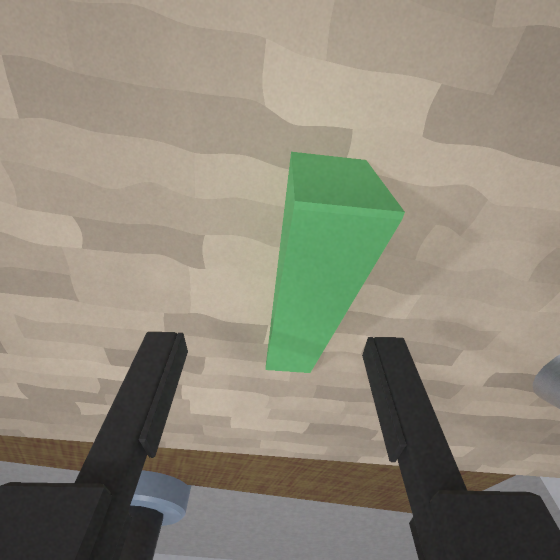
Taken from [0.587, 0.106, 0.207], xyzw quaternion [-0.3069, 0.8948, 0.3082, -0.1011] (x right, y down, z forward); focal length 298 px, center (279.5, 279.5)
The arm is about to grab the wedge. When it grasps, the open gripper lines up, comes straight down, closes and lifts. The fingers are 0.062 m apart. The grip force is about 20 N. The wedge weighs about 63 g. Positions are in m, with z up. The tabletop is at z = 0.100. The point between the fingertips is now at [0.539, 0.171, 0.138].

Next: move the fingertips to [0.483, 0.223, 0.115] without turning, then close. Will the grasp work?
No

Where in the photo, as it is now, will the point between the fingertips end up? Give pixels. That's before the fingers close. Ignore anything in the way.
[298, 398]

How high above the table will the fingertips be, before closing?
0.015 m

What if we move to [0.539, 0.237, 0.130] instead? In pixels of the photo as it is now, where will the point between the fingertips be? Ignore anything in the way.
[193, 400]

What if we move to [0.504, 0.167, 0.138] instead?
[354, 374]

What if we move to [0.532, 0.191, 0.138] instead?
[257, 376]

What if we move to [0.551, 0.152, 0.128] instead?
[281, 273]

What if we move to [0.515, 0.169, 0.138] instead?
[327, 366]

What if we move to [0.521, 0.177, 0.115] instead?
[300, 325]
